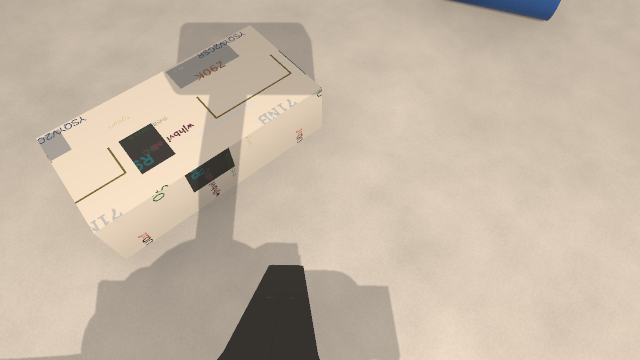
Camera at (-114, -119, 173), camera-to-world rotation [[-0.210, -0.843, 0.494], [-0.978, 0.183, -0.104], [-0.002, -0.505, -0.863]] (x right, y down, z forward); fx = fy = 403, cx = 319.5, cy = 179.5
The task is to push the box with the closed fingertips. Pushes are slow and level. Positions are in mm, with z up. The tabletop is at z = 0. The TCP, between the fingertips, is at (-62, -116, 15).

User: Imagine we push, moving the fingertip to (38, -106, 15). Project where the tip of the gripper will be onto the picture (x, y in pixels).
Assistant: (235, 91)

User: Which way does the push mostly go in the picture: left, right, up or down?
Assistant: up

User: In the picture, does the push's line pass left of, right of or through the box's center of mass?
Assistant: Right of it

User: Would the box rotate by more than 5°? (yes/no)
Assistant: yes
